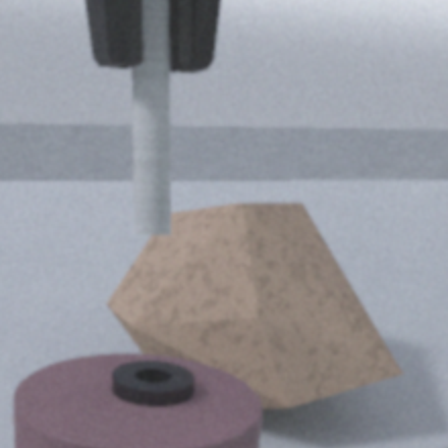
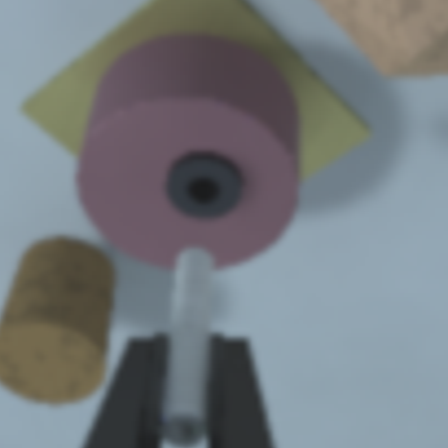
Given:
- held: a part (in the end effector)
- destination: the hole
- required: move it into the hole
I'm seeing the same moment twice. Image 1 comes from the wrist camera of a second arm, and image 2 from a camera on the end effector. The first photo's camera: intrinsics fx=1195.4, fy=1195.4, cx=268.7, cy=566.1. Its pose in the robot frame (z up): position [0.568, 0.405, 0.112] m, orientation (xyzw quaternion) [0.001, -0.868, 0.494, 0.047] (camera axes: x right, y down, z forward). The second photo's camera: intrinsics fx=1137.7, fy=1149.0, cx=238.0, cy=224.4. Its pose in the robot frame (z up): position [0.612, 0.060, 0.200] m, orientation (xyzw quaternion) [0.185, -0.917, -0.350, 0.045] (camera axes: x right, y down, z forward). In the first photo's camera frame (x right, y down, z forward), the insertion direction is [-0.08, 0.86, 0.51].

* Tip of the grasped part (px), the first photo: (152, 234)
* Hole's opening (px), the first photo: (153, 375)
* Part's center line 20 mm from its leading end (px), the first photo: (151, 113)
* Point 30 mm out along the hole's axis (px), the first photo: (159, 210)
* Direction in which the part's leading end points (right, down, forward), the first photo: [-0.01, 0.96, 0.28]
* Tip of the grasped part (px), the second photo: (195, 264)
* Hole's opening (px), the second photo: (203, 190)
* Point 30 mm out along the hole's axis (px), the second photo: (191, 299)
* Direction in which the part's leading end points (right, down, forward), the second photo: [0.00, -0.44, 0.90]
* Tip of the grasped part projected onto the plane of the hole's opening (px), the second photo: (204, 175)
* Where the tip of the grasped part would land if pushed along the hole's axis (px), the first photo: (148, 368)

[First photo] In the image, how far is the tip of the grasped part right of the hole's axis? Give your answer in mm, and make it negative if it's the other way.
-1.0

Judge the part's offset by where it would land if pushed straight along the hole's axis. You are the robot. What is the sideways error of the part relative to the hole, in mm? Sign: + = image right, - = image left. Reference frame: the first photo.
-1.0 mm

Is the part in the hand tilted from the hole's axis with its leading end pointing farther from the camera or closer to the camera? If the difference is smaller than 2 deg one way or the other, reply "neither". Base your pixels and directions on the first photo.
Closer

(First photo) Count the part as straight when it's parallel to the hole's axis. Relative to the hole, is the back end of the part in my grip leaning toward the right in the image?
No
